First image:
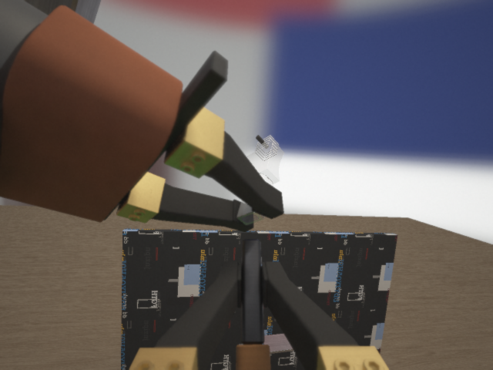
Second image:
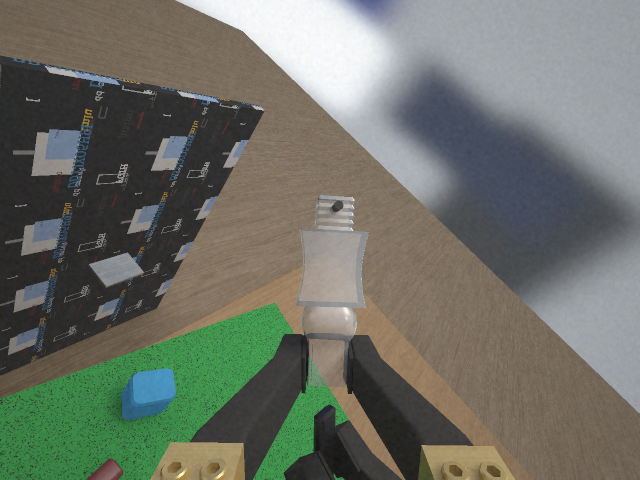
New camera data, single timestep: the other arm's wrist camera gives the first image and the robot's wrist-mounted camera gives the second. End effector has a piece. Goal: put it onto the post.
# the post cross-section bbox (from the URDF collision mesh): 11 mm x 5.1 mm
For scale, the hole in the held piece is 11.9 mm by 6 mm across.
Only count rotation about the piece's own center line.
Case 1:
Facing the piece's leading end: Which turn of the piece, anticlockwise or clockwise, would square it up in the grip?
anticlockwise
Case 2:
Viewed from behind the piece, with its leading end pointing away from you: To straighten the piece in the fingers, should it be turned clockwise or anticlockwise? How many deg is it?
5.6° clockwise
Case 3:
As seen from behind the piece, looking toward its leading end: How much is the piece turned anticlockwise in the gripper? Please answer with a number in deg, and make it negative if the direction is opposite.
5.6
